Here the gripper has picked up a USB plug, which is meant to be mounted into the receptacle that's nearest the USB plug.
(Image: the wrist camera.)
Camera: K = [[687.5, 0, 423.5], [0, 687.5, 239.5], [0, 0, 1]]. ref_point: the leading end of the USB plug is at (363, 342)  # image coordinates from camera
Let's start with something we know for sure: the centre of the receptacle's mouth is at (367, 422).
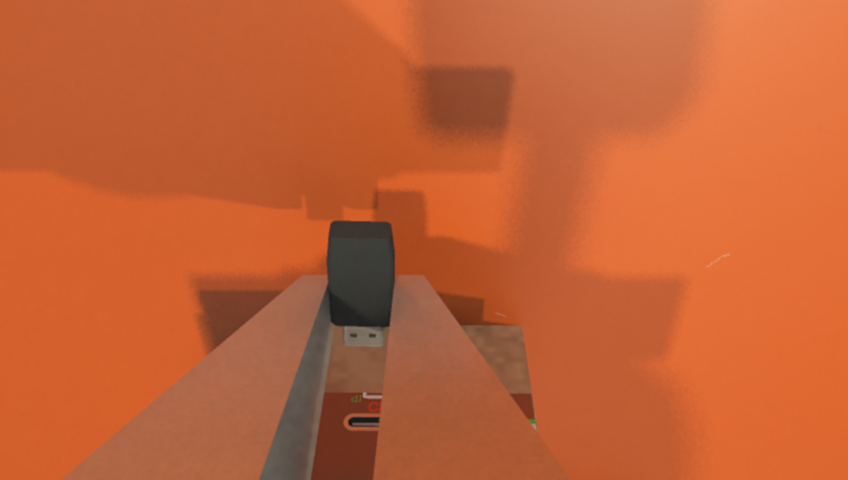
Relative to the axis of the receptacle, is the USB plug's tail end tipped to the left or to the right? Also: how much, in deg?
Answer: 1.7° right
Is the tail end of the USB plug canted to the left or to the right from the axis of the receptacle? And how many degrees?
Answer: 1.7° right
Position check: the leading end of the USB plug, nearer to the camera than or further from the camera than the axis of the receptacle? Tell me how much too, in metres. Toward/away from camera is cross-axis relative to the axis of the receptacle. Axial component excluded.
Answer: 0.0005 m further
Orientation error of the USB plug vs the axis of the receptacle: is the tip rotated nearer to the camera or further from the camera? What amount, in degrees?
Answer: 0.3° nearer
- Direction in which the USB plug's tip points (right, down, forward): [-0.03, 0.79, 0.61]
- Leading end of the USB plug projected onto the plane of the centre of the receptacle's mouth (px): (369, 419)
